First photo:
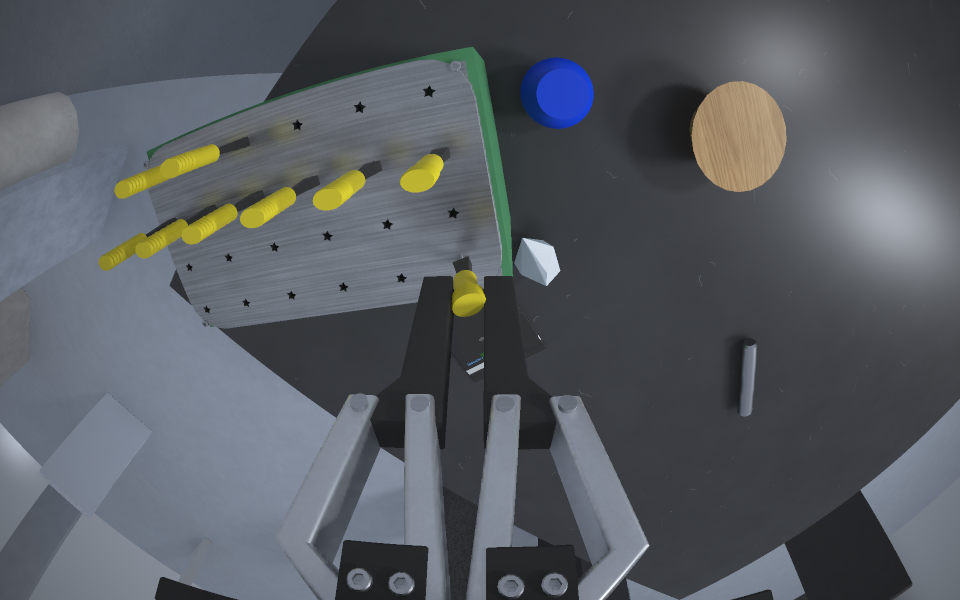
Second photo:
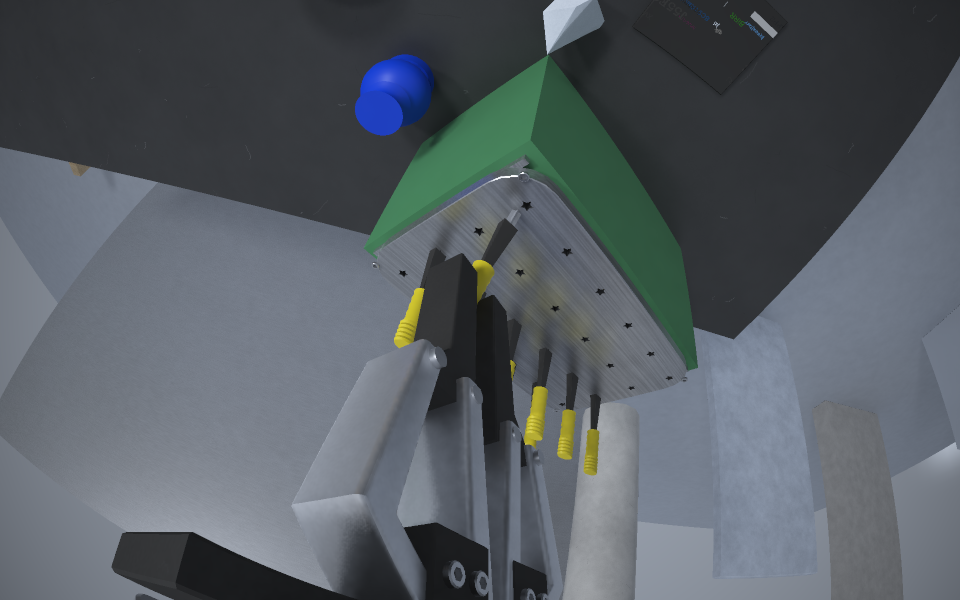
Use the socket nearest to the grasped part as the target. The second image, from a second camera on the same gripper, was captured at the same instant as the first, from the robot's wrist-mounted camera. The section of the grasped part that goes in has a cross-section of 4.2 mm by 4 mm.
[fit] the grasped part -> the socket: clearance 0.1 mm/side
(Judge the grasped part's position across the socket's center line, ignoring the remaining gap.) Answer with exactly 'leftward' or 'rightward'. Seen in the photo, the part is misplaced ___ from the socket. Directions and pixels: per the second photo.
leftward

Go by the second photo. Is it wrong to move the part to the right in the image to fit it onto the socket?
No

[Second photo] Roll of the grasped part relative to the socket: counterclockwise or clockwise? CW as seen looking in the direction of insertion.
Counterclockwise

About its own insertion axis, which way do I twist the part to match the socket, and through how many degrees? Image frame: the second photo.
Clockwise, through 12 degrees.

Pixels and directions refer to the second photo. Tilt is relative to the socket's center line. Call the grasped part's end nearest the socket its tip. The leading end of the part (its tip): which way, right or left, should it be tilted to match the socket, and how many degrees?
Left, 12°

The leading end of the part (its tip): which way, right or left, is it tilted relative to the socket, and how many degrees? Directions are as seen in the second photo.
Right, 12°

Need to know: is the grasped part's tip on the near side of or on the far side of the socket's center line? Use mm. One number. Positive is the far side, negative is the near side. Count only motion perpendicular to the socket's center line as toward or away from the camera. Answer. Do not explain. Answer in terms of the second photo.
4.0

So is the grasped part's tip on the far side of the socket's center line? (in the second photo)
Yes
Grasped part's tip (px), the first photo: (461, 258)
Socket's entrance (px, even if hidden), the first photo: (464, 269)
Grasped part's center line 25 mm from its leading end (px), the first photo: (463, 273)
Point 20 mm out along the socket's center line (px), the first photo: (460, 288)
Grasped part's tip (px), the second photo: (516, 212)
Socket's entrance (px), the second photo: (526, 205)
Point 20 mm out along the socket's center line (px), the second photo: (520, 238)
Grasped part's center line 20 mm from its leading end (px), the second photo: (498, 242)
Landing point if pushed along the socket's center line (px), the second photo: (516, 211)
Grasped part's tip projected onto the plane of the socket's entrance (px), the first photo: (461, 258)
